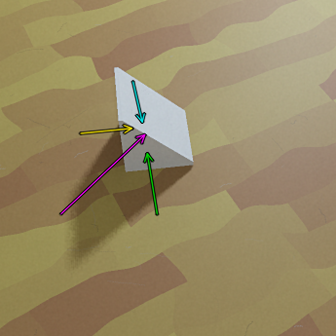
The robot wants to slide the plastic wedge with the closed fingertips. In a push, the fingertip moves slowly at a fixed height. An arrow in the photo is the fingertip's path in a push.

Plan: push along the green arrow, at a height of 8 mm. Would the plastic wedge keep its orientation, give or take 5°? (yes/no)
yes

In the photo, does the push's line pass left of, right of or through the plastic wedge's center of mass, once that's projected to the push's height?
Through it

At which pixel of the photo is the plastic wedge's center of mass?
(145, 125)

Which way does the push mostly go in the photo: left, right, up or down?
up

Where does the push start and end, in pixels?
From (157, 214) to (147, 153)
